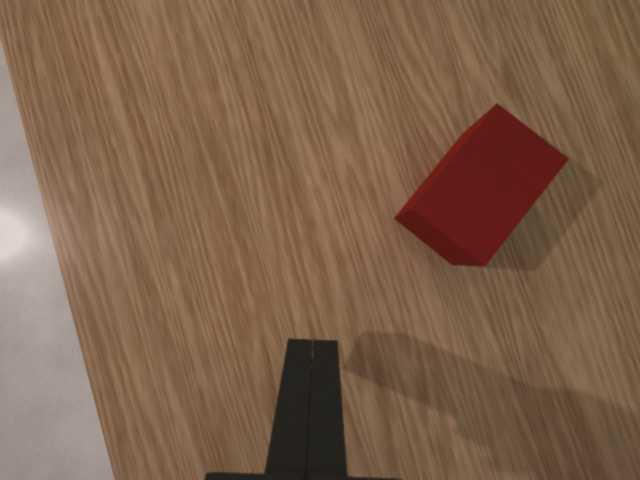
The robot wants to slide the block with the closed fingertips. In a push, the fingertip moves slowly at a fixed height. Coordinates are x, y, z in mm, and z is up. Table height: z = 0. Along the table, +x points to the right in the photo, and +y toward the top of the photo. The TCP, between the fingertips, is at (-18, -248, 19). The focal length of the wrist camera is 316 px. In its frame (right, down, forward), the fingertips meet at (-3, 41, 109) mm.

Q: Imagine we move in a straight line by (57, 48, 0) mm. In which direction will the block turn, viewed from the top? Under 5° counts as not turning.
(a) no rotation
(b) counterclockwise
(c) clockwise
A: b
